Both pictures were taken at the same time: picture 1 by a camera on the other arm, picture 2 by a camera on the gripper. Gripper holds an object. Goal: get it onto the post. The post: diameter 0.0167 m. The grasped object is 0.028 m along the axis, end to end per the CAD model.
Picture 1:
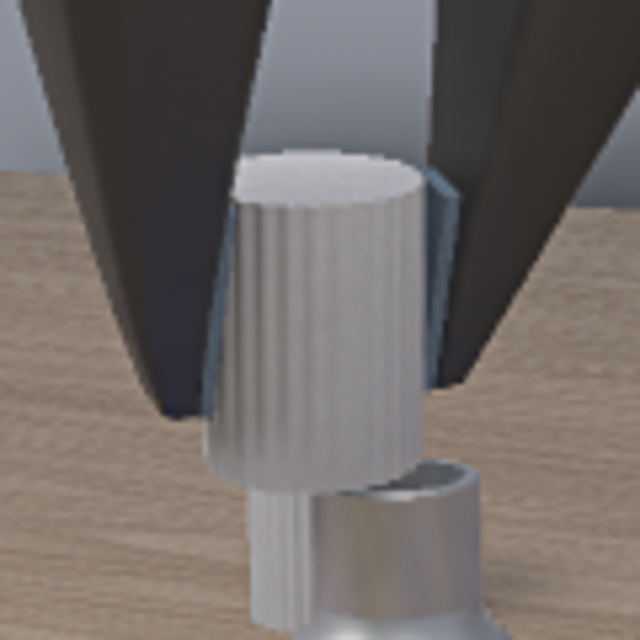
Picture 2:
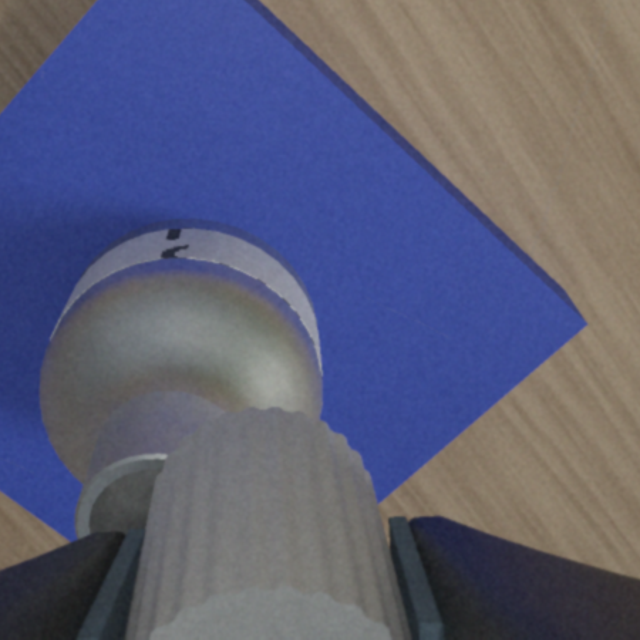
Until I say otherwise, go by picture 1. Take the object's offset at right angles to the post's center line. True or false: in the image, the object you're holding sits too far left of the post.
True

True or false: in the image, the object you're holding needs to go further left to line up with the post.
False

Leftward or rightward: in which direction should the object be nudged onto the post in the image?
Rightward

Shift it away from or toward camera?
Away

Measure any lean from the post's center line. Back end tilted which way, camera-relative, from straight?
Toward the camera.

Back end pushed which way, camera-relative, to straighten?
Away from the camera.

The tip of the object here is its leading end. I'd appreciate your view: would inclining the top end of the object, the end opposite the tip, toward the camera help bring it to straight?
No
